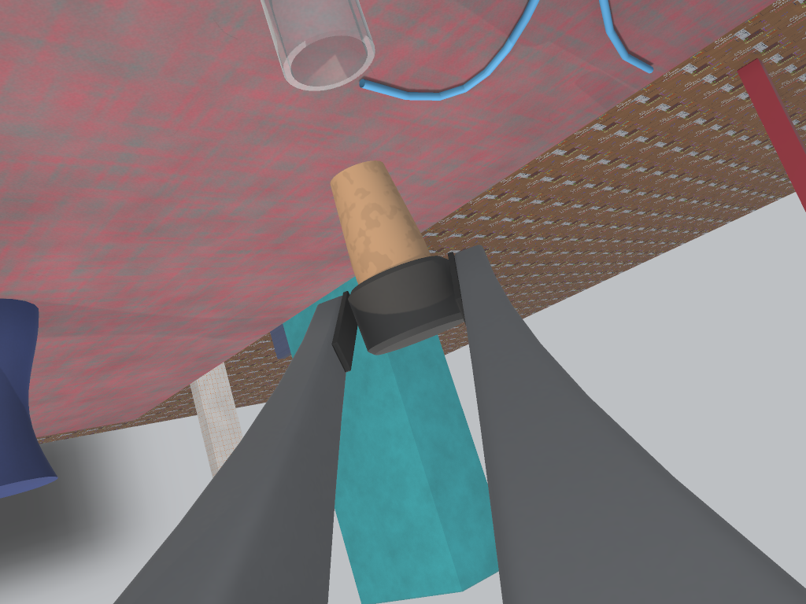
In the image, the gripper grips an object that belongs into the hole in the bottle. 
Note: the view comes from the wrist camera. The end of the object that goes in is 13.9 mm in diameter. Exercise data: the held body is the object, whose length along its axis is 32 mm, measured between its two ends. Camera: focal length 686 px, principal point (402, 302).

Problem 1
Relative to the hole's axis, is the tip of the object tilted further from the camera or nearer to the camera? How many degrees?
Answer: Nearer, 5 degrees
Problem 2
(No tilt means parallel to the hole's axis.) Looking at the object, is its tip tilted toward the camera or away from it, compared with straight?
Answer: toward
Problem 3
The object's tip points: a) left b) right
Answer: a
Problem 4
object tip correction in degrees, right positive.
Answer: 3
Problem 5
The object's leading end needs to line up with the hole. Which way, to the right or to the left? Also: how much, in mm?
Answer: Right, 1.6 mm
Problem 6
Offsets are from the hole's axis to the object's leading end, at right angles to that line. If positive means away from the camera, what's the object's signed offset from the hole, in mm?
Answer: +5.6 mm
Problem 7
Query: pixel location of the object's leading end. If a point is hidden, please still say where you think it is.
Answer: (357, 174)
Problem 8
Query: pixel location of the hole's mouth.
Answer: (329, 62)
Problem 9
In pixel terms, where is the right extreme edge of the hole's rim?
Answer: (367, 49)
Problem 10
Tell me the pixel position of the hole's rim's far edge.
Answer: (336, 83)
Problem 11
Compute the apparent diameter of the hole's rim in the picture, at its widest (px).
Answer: 79 px
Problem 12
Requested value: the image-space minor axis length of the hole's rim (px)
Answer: 46 px
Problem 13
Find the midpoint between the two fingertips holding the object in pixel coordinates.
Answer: (402, 284)
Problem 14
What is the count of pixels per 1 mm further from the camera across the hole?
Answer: 3.2
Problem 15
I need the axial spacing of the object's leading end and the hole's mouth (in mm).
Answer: 20.3 mm
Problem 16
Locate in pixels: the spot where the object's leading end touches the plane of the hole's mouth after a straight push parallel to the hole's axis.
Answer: (326, 81)
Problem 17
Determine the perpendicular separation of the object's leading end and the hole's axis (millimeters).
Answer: 5.8 mm
